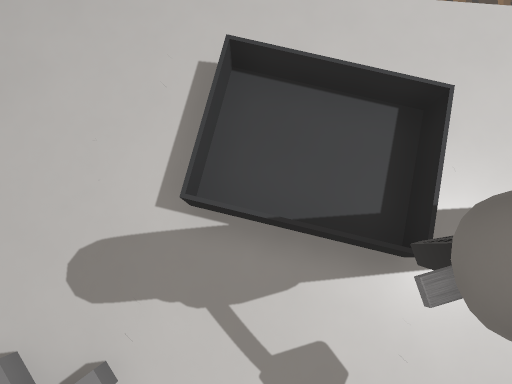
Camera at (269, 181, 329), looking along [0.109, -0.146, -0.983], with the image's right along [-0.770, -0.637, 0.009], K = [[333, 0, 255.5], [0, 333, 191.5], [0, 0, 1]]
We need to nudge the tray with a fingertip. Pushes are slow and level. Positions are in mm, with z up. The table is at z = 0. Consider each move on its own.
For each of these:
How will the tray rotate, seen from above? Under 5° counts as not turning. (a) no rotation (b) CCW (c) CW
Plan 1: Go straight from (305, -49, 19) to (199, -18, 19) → c
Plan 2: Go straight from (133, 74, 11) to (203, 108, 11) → c
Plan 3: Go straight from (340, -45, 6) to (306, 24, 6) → a
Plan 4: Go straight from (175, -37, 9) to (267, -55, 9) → b
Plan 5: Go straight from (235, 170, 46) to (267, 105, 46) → a
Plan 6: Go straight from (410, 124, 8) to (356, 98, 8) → a
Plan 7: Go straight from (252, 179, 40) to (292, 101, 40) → c
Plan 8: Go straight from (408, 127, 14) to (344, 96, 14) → a
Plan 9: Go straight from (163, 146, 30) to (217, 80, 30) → b
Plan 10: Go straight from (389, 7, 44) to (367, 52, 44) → b
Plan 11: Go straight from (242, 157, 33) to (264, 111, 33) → a
